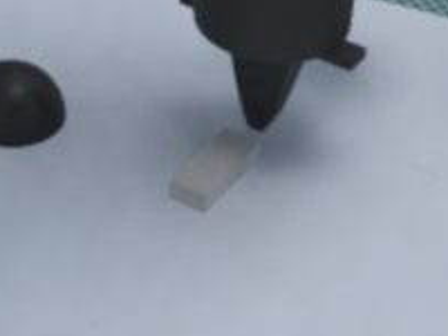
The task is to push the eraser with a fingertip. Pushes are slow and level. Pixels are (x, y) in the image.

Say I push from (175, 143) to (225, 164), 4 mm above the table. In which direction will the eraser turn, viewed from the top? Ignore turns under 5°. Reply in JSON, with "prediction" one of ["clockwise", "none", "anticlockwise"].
{"prediction": "clockwise"}
